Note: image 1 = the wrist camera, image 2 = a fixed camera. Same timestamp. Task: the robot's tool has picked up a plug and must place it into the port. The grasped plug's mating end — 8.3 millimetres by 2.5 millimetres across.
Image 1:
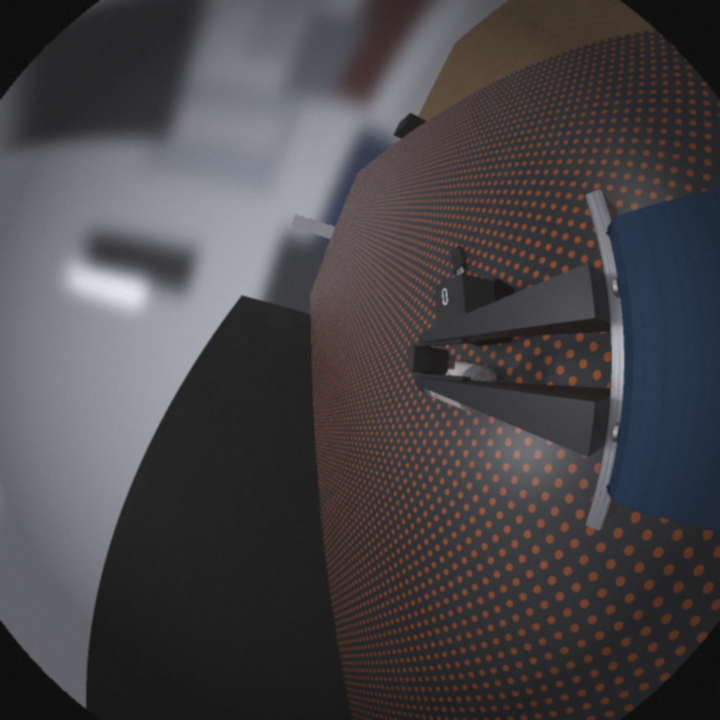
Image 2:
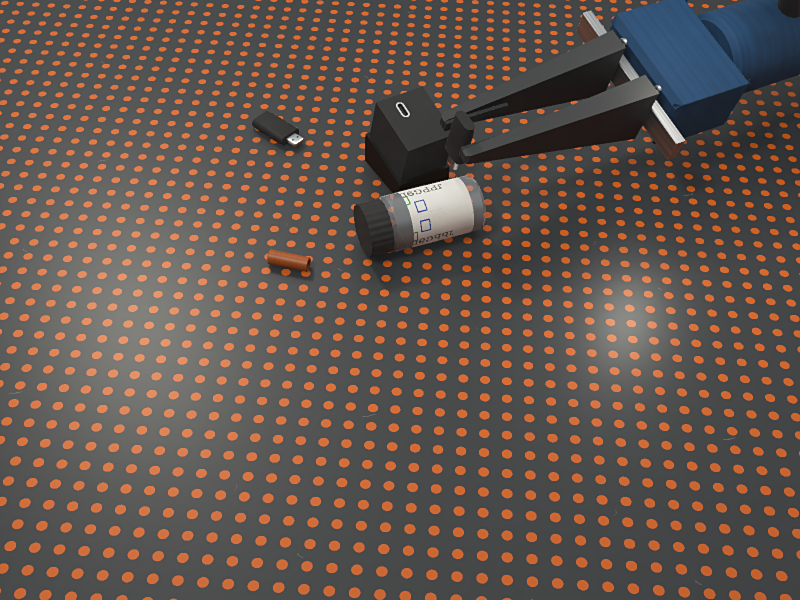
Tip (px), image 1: x=453, y=363
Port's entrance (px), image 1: x=444, y=296
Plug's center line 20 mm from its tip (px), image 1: x=427, y=360
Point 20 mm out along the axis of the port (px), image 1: x=417, y=292
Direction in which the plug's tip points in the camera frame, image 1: [0.91, 0.10, 0.41]
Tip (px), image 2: x=452, y=164
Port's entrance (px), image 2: x=402, y=109
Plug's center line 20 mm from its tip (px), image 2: x=460, y=136
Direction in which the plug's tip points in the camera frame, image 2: [-0.17, 0.59, 0.79]
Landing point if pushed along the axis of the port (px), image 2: x=451, y=165
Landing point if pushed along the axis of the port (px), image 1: x=454, y=363
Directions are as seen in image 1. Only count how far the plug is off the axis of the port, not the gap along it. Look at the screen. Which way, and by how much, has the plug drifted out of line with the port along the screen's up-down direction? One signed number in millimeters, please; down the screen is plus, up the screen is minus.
+39.7 mm
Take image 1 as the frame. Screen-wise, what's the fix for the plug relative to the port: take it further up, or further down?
Take it further up on the screen.
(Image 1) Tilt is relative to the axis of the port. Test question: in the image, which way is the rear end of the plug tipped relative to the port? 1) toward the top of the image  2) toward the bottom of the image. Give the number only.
1
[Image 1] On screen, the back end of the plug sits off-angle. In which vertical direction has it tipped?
Up
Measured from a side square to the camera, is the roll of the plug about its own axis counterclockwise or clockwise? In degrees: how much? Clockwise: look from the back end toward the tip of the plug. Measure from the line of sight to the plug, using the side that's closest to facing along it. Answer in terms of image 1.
Unclear from this view: probably between 21° clockwise and 8° counterclockwise. I'd look again from closer, or from another side.
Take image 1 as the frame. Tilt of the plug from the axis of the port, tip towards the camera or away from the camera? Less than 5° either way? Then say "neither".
neither
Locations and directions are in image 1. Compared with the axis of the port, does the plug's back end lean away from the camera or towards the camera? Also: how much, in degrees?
4° towards
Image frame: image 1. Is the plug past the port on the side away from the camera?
No
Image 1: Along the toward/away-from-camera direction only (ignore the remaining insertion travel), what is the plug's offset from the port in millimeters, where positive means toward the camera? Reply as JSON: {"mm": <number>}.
{"mm": 13.7}
